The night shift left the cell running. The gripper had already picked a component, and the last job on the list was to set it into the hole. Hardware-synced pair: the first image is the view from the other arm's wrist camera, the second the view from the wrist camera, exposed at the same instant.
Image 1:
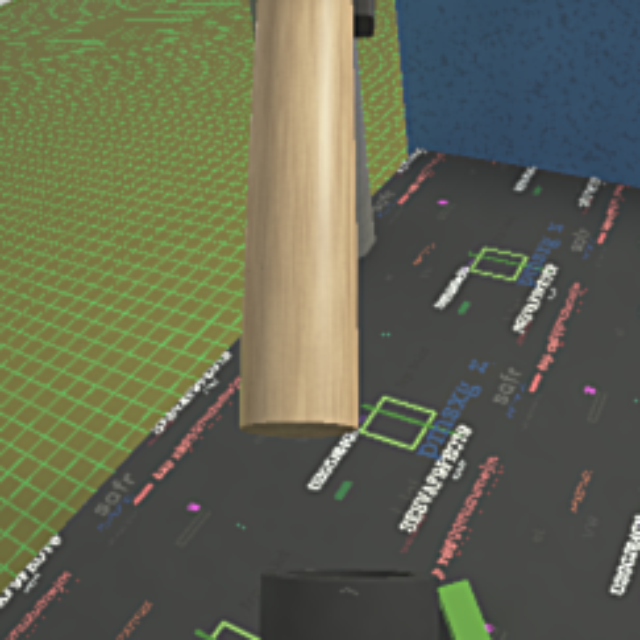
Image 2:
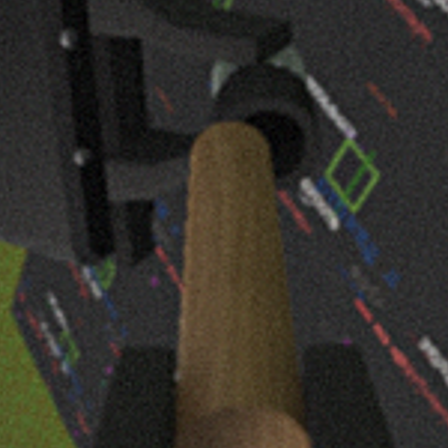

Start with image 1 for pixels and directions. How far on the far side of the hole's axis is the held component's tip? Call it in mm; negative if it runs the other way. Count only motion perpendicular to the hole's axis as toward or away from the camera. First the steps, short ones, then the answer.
Image 1: tip at [298, 430], hole at [350, 573]
Image 2: tip at [230, 157], hole at [267, 146]
Let g be the gap along the axis, d the offset away from image 1's camera, and s the offset to the right in image 1
s ≈ -7.5 mm
In image 1 it looks 18.9 mm out along the axis: 1.0 g + 0.06 d = 18.9
In image 2 it looks -7.6 mm across the axis (right is positive): 1.0 d - 0.05 s = -7.6
Solving: g = 19.4 mm, d = -8.0 mm
Answer: -8.0
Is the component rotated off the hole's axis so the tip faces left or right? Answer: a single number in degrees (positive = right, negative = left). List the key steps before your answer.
Tip at [298, 430]
50 mm back along its center line: [302, 103]
If it were straight, that would be at [309, 102]
The difference has a component of 7.1 px left
At about 6.45 px/mm, that's 7.1 / 6.45 = 1.1 mm
Its rear end leans asin(1.1 / 50) = 1° that way, so its tip points right
Answer: 1
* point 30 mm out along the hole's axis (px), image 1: [353, 366]
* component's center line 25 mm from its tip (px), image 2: [232, 216]
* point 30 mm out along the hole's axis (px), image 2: [274, 211]
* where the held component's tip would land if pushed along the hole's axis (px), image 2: [229, 119]
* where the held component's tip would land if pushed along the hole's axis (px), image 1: [294, 575]
